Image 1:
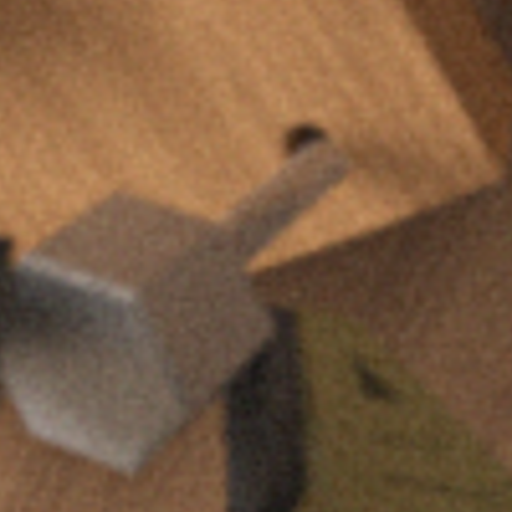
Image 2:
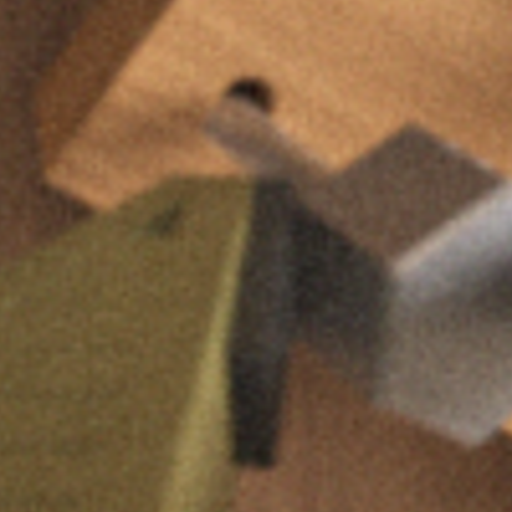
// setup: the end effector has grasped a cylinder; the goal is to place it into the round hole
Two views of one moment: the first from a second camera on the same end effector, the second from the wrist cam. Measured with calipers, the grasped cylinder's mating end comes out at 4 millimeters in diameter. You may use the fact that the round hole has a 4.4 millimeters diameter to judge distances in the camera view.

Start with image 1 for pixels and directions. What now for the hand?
Tilt the cylinder's rear end 17.2° to the right, pivoting on its tip. Move the cylinder 1.9 mm to the left. Then push it straight in.
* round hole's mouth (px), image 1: x=307, y=145
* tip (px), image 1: x=325, y=162
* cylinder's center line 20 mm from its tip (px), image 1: x=194, y=274
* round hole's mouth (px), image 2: x=248, y=102
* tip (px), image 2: x=228, y=123
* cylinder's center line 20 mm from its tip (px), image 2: x=367, y=228
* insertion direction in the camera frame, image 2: [-0.27, -0.33, 0.90]
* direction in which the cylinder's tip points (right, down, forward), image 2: [-0.54, -0.25, 0.80]
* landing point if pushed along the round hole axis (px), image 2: x=223, y=111
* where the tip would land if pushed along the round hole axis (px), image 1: x=330, y=150
